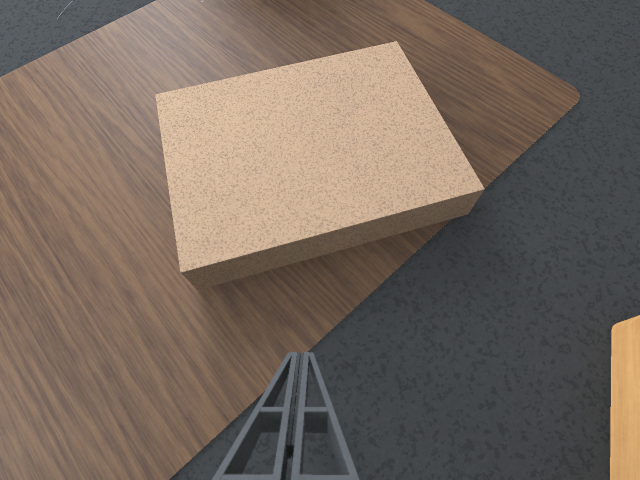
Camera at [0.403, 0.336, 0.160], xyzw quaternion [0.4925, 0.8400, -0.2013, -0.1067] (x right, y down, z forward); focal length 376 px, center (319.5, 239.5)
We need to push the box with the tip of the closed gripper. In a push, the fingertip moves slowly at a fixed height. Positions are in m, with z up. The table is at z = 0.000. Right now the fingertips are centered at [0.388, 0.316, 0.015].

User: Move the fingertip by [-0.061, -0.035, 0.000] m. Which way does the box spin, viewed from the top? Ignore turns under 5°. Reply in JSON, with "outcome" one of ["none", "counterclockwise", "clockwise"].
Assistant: {"outcome": "none"}

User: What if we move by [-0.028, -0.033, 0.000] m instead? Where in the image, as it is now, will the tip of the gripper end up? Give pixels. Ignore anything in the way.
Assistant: [267, 259]

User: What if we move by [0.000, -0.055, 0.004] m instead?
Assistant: [182, 286]
